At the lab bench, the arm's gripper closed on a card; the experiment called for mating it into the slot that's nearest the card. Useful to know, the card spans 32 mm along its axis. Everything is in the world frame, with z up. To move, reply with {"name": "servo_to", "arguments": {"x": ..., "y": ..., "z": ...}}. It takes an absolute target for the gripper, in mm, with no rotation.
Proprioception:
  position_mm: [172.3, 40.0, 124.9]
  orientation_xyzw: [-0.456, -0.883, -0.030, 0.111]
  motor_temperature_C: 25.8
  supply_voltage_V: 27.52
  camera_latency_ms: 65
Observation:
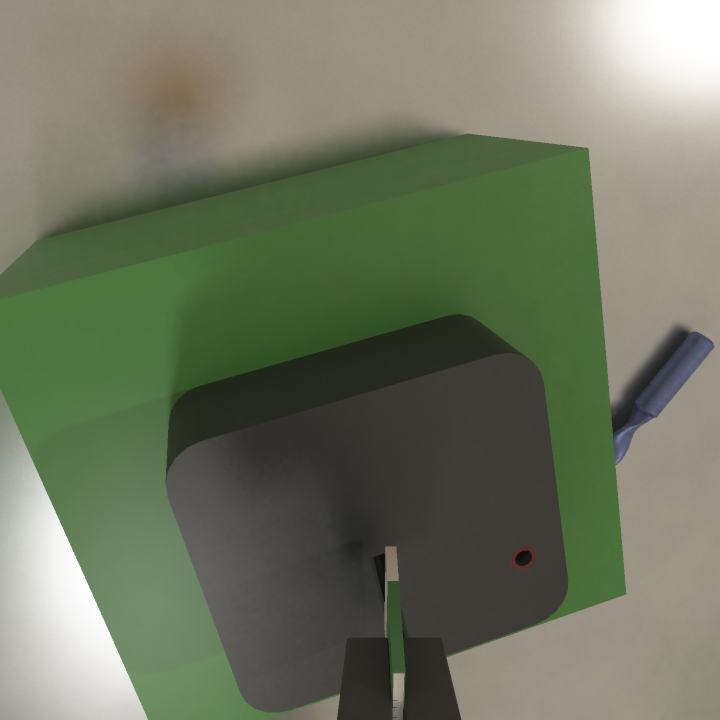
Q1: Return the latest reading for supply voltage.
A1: 27.52 V
